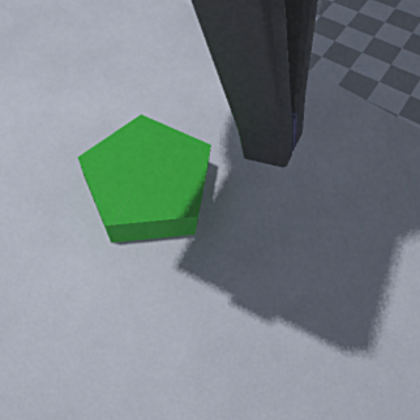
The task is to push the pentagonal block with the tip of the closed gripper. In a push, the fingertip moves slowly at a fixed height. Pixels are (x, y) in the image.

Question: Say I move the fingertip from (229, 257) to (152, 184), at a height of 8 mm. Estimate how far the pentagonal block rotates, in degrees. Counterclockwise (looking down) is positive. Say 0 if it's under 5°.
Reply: 0
